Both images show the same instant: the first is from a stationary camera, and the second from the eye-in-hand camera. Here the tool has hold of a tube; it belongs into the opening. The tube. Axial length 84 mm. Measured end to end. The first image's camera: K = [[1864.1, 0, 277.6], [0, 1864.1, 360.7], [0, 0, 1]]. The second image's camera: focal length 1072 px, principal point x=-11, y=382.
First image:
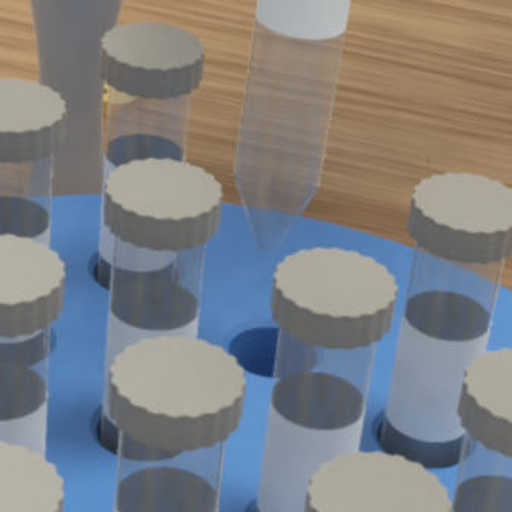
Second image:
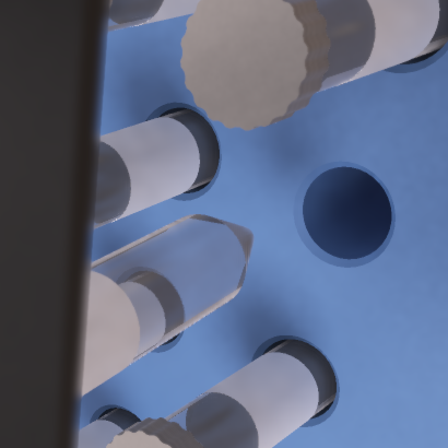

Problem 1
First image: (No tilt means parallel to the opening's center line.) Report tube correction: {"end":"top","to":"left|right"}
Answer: {"end":"top","to":"left"}
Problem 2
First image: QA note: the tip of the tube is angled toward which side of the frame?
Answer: Left
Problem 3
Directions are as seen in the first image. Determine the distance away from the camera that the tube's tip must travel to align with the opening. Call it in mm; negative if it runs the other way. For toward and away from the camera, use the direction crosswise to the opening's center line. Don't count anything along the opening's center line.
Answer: 4
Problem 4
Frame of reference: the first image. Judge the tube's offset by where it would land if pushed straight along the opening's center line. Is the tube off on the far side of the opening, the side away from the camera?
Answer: No
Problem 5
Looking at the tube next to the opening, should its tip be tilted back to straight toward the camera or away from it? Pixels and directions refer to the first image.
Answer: Its tip should be tilted back away from the camera.
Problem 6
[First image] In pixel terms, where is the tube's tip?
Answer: x=266, y=245
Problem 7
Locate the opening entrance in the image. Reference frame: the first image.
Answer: x=273, y=347
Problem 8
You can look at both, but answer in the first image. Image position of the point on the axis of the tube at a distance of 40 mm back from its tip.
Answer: x=299, y=28
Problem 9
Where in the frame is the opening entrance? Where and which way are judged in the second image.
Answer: x=342, y=215
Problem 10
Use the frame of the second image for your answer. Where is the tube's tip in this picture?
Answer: x=243, y=237
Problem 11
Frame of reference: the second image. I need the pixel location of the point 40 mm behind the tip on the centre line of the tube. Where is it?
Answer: x=99, y=319
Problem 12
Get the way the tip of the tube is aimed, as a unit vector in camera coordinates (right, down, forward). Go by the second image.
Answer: [0.64, -0.36, 0.68]
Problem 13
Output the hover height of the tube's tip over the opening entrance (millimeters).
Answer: 24 mm
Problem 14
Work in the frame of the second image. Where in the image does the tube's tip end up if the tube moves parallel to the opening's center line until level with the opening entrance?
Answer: x=316, y=201
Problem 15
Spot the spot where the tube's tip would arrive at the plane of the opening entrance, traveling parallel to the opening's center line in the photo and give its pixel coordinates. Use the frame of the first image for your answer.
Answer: x=252, y=357
